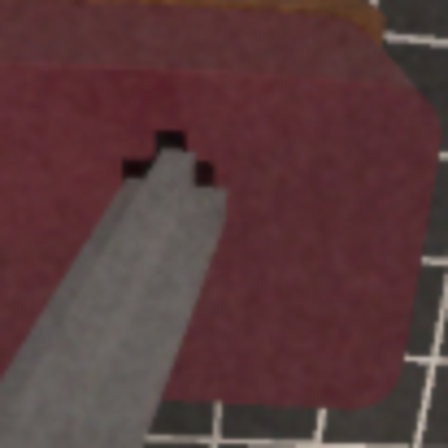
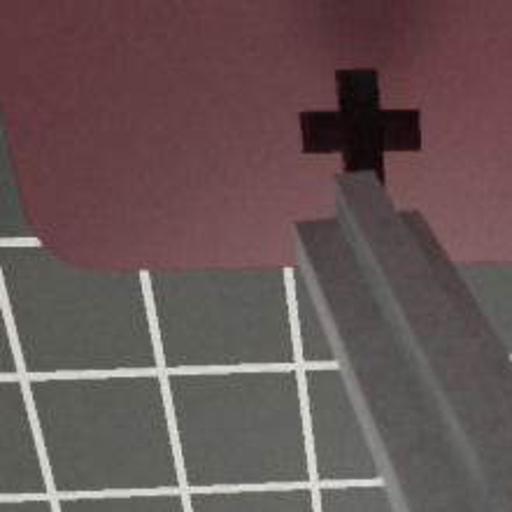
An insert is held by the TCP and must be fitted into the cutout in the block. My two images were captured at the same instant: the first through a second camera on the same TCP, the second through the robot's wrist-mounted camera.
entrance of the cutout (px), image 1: (168, 175)
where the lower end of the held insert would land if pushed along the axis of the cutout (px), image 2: (364, 170)
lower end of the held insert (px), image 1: (177, 196)
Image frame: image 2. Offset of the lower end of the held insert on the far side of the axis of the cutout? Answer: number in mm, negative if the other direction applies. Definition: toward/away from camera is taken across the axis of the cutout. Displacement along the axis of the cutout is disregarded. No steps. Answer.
+5
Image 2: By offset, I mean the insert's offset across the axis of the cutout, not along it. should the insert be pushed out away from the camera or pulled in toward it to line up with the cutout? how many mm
pulled in toward the camera, 5 mm
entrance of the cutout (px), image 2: (360, 131)
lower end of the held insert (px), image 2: (357, 232)
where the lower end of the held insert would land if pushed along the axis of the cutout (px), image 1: (170, 146)
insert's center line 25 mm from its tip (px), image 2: (394, 306)
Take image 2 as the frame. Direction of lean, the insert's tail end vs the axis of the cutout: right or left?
right
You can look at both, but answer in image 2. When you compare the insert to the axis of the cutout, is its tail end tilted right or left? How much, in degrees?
12° right
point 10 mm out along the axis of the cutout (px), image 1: (171, 194)
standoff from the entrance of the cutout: 26 mm
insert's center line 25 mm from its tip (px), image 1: (148, 255)
